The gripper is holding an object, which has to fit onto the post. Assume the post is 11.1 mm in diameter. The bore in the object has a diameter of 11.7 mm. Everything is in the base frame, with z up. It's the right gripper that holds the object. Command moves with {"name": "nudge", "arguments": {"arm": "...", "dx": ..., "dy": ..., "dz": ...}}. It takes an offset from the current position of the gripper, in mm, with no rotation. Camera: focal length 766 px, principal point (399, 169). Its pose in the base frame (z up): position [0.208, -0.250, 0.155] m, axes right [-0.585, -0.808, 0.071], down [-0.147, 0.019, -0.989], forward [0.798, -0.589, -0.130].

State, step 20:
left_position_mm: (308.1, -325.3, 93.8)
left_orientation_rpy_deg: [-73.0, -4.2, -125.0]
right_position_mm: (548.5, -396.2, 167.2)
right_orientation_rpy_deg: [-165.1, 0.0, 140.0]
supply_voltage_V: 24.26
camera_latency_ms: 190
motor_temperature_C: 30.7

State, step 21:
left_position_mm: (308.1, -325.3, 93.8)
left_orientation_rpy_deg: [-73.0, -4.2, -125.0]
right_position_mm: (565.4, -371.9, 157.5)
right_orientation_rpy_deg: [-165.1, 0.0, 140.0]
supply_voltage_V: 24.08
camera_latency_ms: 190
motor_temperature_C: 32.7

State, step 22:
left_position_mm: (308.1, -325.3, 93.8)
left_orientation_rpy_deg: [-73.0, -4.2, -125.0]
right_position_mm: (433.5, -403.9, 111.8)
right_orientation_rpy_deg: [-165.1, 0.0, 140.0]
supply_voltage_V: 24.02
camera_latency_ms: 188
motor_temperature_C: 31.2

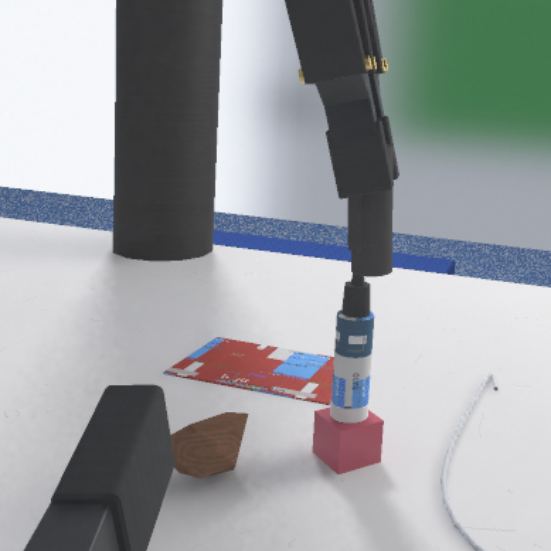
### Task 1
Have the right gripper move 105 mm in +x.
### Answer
{"name": "nudge", "arguments": {"arm": "right", "dx": 105.0, "dy": 0.0, "dz": 0.0}}
